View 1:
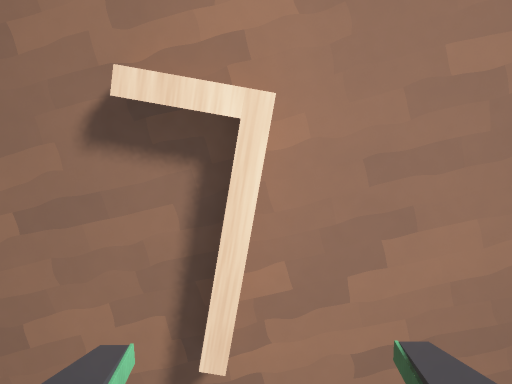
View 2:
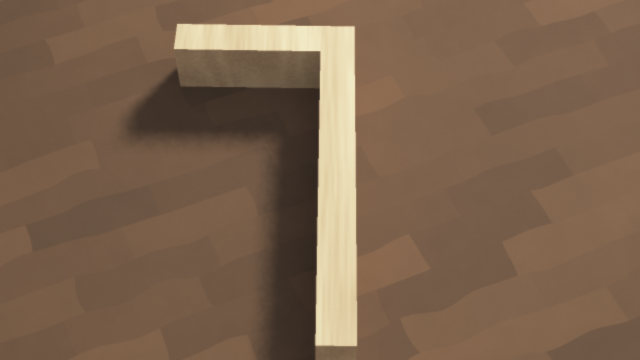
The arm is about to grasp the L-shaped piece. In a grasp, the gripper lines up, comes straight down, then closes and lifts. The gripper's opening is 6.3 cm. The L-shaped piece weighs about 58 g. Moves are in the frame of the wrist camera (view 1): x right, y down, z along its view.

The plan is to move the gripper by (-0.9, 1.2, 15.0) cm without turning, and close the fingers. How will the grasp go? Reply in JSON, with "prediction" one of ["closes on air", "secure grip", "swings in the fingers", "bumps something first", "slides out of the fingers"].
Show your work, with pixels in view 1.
Open fingertips: (191, 277) and (296, 276)
Their height above the table: 0.9 cm
Way in: clear.
The fingers overlap it by 1.8 cm from their tips.
Width at the pads: 1.5 cm
Once gripped, the pads press on it about 5° from head-on.
Weight: about 58 g
Center of mass: (221, 194), 5.2 cm horizontally from the middle of where it's gripped
The pads can hold that.
Answer: {"prediction": "secure grip"}

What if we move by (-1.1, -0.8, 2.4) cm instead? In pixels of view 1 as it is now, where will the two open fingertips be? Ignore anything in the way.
(120, 296) and (329, 293)

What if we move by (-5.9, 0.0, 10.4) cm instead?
(75, 272) and (203, 270)

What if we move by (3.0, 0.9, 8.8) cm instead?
(255, 298) and (395, 296)

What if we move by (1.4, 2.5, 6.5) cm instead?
(216, 352) and (374, 351)

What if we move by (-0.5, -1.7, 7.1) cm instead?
(171, 246) and (325, 243)
